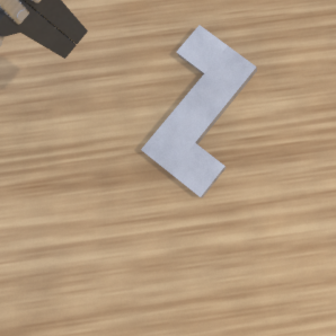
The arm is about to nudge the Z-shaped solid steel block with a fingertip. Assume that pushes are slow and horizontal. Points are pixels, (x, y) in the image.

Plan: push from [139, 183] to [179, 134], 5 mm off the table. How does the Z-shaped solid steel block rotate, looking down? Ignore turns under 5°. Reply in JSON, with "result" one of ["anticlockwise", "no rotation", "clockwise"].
{"result": "no rotation"}
